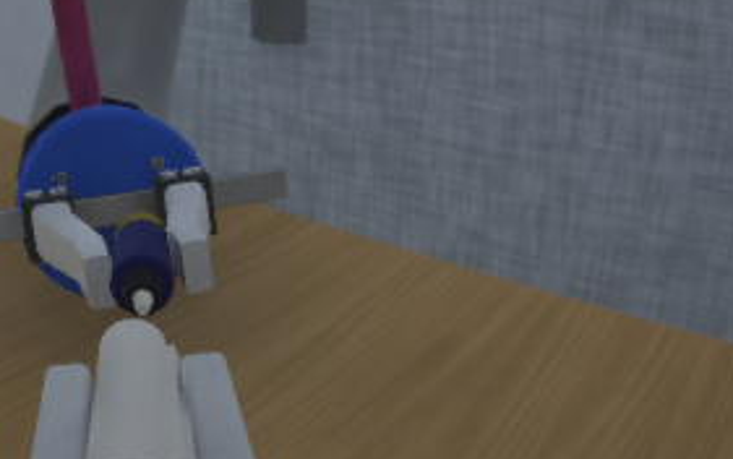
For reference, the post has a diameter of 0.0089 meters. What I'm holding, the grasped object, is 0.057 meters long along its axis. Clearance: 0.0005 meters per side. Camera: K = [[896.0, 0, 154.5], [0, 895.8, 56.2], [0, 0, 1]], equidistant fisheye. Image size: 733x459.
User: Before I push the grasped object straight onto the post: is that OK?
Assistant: Not yet. Move the grasped object 1.9 mm right. Then slide it straight on.
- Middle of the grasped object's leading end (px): [133, 349]
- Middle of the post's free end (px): [142, 310]
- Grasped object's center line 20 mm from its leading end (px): [132, 390]
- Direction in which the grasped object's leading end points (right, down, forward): [-0.02, -0.02, 1.00]
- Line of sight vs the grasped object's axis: 20 degrees
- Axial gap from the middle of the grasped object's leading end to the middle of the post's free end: 26.2 mm
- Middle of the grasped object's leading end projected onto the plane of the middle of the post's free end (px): [133, 308]
